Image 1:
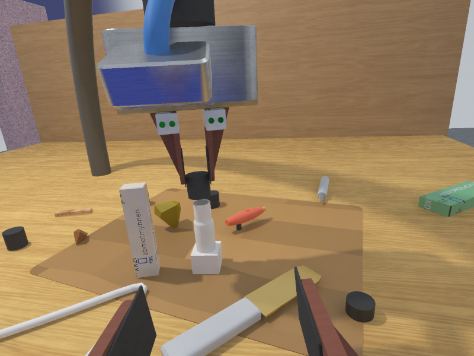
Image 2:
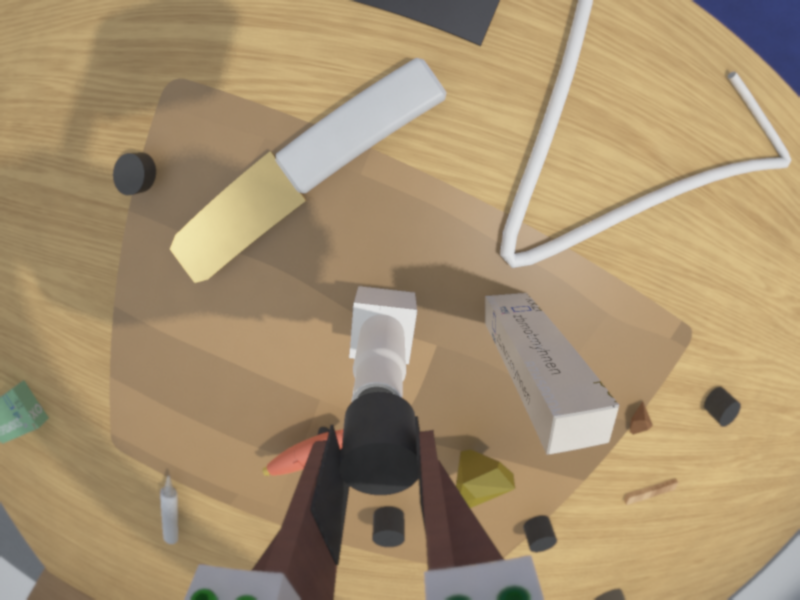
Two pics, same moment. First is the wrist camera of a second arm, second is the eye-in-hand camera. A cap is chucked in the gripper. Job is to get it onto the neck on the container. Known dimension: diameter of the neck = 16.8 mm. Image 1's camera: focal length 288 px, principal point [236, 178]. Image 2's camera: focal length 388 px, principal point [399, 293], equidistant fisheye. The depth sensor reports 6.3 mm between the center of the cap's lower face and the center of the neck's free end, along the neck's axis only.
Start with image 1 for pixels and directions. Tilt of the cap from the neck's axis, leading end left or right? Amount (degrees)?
right, 2°
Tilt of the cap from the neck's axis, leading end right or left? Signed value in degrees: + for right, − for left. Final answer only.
2
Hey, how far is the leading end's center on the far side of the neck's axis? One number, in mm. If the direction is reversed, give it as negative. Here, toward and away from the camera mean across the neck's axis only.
1.5
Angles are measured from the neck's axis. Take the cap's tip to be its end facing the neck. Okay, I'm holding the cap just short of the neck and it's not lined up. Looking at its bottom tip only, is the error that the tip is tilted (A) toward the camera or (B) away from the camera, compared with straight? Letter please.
A
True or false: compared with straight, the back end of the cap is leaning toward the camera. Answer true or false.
false
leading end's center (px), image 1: [199, 195]
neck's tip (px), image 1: [201, 202]
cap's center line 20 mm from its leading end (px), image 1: [197, 176]
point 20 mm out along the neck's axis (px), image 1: [199, 183]
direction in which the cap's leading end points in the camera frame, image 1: [0.10, 0.96, 0.28]
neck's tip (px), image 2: [377, 403]
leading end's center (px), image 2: [379, 418]
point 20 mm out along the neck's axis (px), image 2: [374, 444]
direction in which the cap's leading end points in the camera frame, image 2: [-0.05, -0.38, 0.92]
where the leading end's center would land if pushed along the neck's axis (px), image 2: [380, 407]
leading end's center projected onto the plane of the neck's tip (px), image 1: [200, 201]
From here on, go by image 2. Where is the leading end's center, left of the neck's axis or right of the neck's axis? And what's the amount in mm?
right, 1.2 mm
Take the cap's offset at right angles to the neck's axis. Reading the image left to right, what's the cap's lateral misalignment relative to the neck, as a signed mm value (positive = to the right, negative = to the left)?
+1.2 mm
